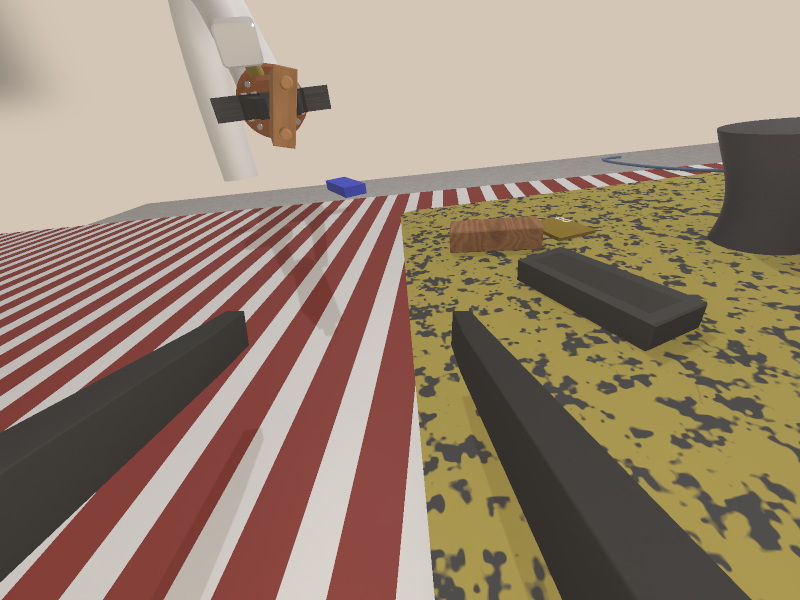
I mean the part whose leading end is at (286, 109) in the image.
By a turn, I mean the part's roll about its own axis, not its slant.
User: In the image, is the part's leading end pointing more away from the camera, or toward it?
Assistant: toward
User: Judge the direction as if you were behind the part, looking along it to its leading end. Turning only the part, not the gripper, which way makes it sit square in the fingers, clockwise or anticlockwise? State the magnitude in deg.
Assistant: 16 deg clockwise
